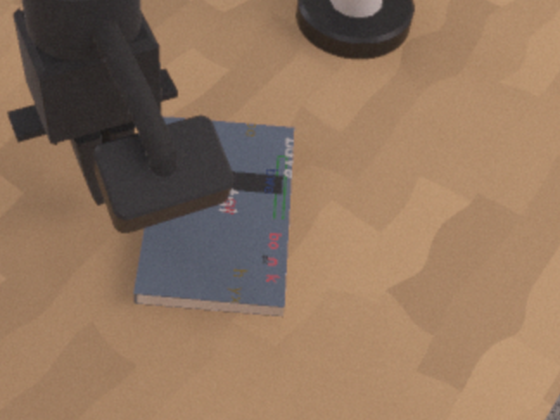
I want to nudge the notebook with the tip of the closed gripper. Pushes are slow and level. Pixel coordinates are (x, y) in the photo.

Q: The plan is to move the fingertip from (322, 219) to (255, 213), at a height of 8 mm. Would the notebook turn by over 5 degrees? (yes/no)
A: no
